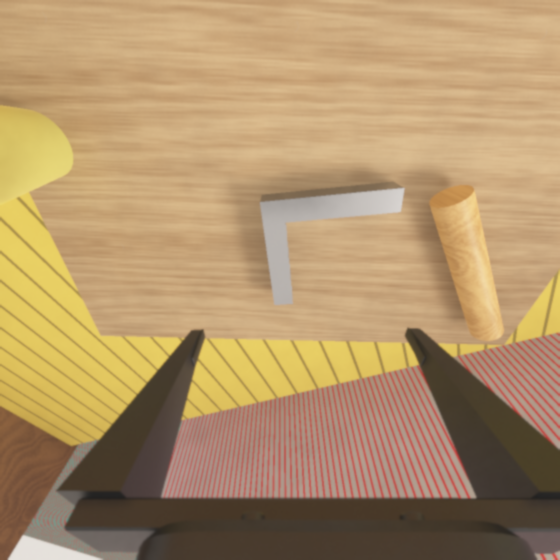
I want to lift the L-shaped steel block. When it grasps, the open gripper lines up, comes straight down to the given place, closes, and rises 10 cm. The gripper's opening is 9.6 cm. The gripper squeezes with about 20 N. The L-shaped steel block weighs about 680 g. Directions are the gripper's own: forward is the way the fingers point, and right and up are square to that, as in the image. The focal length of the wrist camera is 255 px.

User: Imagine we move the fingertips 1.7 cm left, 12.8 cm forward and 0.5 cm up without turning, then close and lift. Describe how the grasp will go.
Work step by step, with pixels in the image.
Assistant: Open fingertips: (221, 225) and (329, 224)
Their height above the table: 1.2 cm
Way in: clear.
The fingers overlap it by 1.1 cm from their tips.
Width at the pads: 1.8 cm
Once gripped, the pads press on it about 5° from head-on.
Weight: about 680 g
Center of mass: (305, 230), 2.9 cm horizontally from the middle of where it's gripped
The pads can hold that.
Answer: It's held firmly, and lifts cleanly.
